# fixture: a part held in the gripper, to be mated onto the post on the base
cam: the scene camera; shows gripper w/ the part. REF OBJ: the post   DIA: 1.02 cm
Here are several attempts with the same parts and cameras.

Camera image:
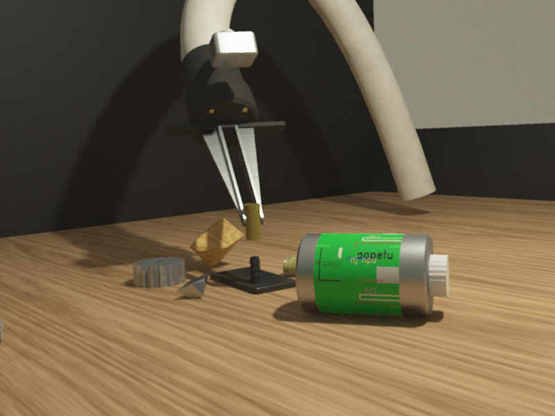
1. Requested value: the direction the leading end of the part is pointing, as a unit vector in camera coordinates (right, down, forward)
[0.04, 0.99, 0.10]
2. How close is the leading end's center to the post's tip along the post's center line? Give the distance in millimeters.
16.6 mm

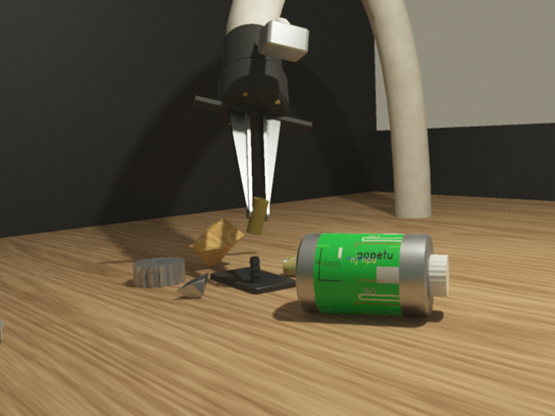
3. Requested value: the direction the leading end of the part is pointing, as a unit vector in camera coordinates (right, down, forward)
[-0.23, 0.96, 0.15]
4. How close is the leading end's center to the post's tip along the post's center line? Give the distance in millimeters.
22.0 mm

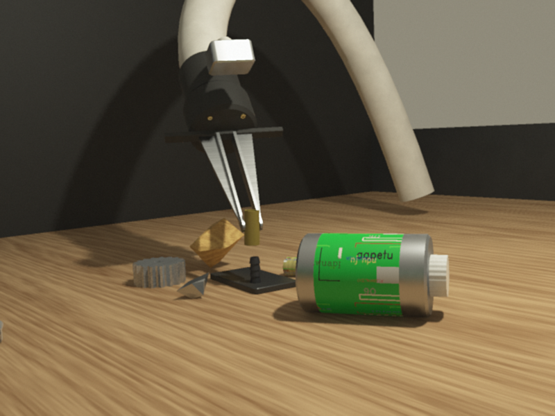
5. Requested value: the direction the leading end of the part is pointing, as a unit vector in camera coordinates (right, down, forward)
[0.00, 1.00, 0.09]
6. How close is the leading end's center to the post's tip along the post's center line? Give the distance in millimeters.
10.4 mm

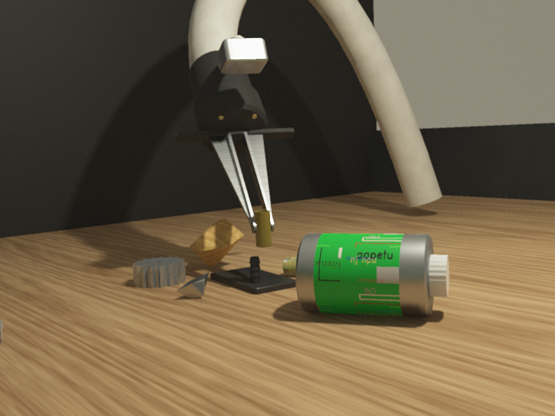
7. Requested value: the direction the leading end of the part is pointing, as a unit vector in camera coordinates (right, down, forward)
[0.04, 0.99, 0.14]
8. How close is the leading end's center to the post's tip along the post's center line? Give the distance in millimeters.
10.4 mm

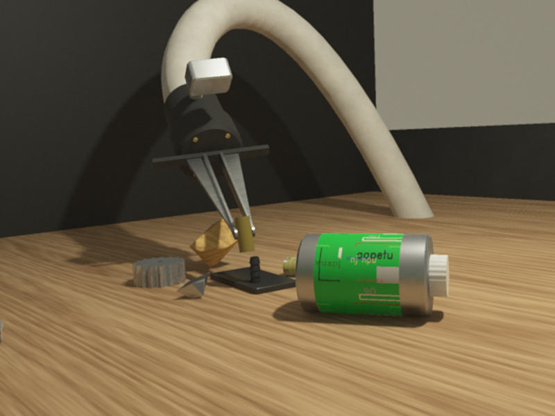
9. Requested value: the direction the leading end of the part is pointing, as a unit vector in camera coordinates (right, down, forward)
[0.16, 0.99, -0.04]
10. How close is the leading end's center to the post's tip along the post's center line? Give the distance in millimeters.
5.1 mm

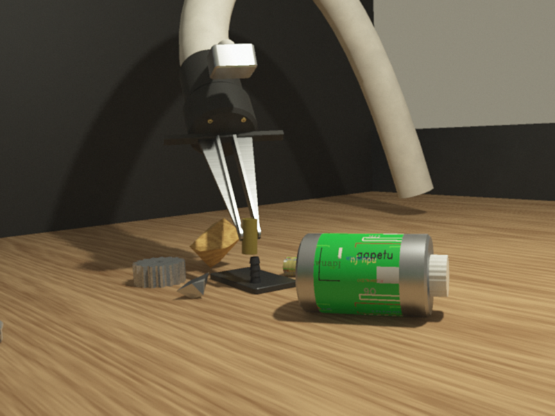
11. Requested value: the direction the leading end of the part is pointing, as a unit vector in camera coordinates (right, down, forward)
[-0.02, 1.00, 0.08]
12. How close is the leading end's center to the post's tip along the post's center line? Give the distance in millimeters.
3.1 mm

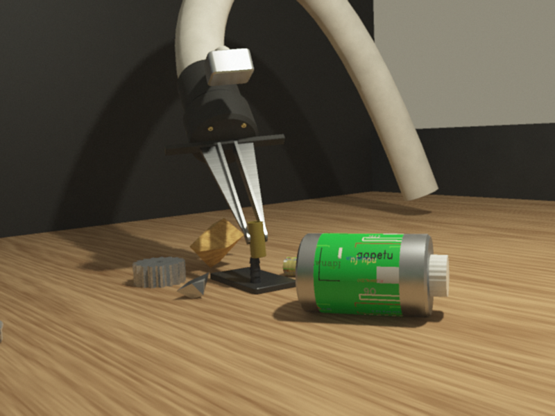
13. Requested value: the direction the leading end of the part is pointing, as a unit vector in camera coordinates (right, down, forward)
[0.09, 0.99, 0.12]
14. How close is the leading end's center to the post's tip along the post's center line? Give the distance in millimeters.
0.5 mm

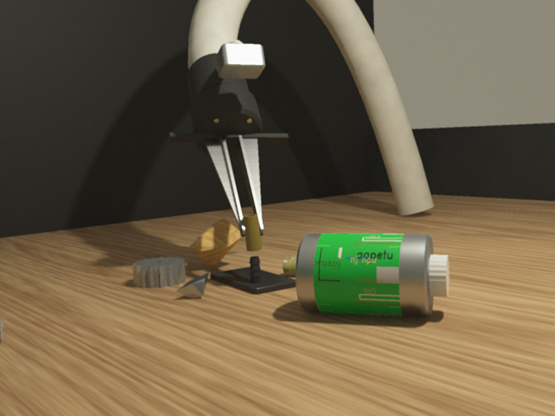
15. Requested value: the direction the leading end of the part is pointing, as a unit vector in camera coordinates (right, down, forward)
[0.11, 0.99, 0.11]
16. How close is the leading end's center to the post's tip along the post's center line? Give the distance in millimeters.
5.9 mm
